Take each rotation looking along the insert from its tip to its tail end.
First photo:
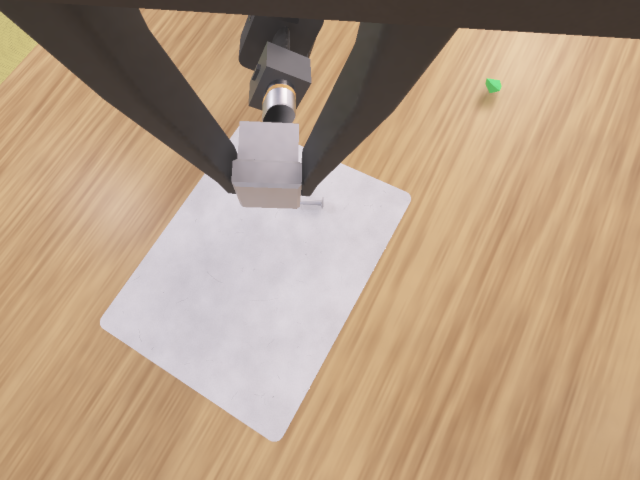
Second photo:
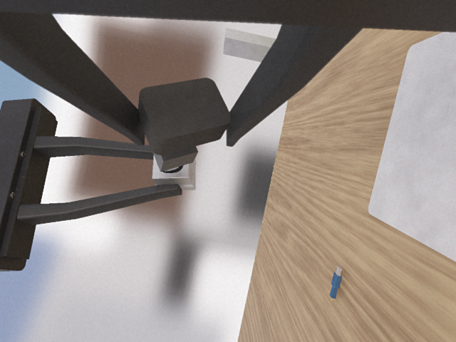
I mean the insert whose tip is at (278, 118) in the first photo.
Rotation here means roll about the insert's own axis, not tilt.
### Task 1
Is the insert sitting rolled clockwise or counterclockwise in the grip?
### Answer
Clockwise
